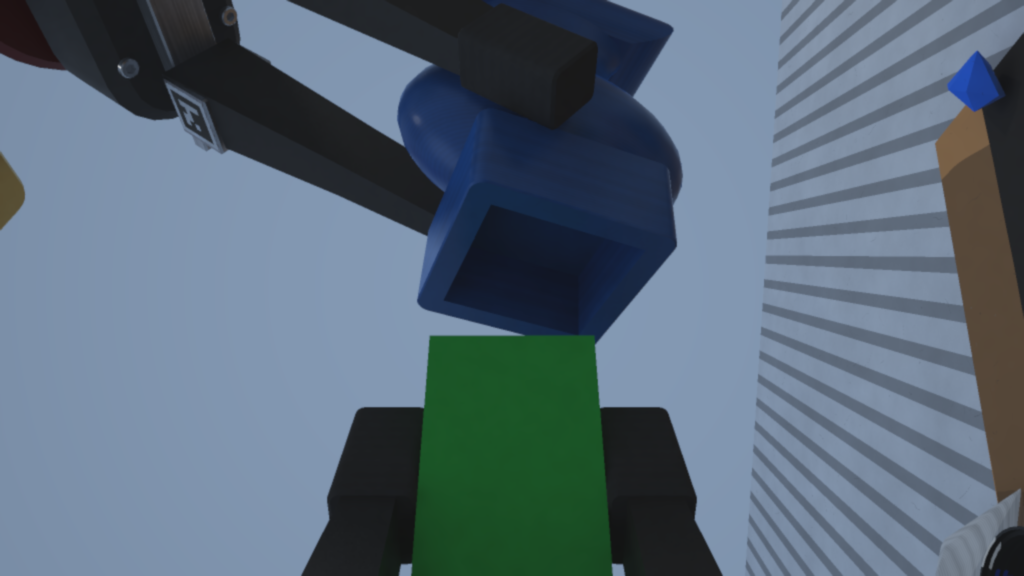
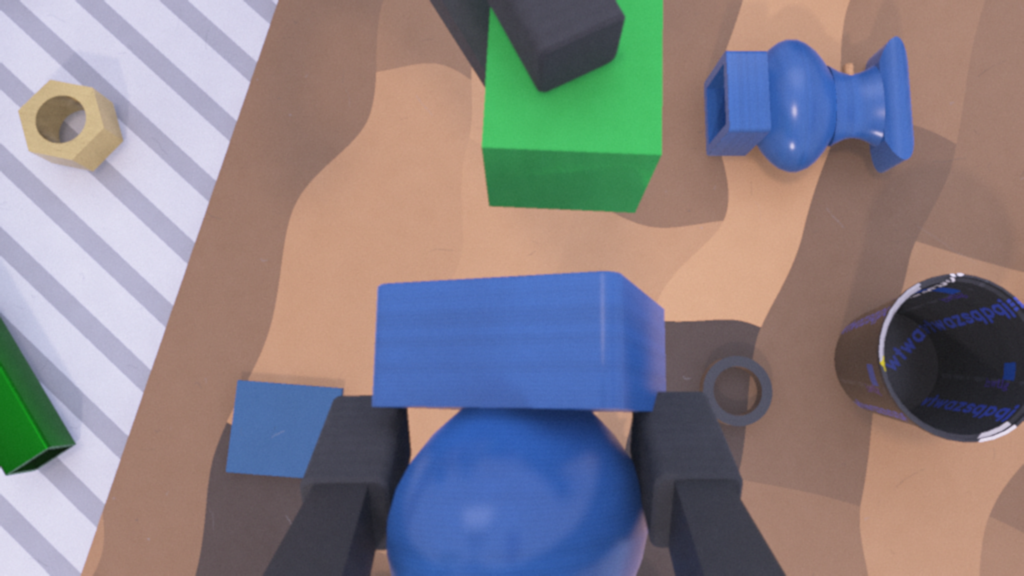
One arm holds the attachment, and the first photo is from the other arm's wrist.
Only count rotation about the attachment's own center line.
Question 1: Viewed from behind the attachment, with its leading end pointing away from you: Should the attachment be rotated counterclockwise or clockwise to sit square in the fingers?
Clockwise
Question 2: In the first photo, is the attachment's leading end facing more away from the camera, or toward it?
Toward
